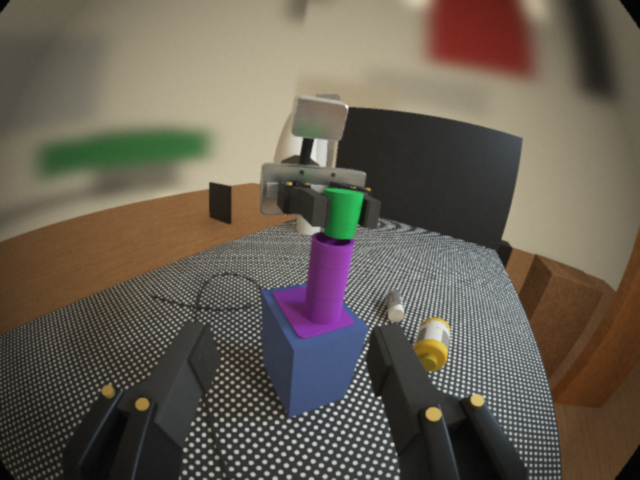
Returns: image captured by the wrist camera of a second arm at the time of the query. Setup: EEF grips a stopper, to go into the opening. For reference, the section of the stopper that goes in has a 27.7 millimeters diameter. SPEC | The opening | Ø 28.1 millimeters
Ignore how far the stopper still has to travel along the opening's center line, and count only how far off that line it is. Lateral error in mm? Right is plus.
4.0 mm

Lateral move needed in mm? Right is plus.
-4.0 mm

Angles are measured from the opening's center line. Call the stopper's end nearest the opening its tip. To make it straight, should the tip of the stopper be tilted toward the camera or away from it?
The tip should be tilted 3° away from the camera.

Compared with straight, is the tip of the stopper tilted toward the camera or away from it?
The tip is tilted 3° toward the camera.

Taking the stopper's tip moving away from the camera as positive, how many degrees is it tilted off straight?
-3°
